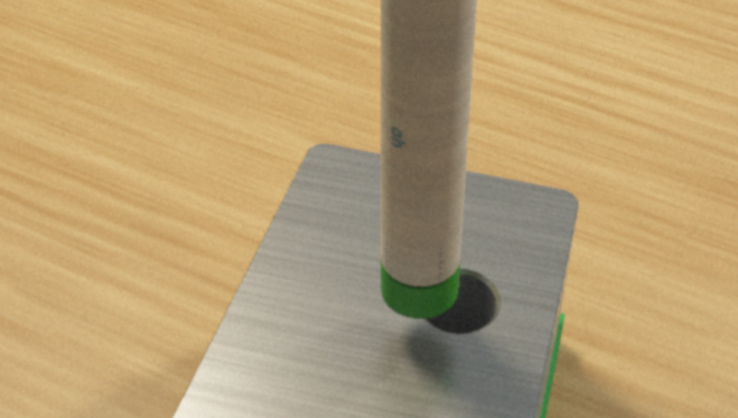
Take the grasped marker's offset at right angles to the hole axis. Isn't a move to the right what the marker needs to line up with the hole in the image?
Yes
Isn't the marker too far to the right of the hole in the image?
No
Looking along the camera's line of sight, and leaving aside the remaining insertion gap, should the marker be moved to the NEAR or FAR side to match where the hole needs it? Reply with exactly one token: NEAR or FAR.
FAR
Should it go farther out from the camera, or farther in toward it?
Farther out from the camera, 7.6 mm.
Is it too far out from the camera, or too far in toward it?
Too far in toward the camera, 7.6 mm.
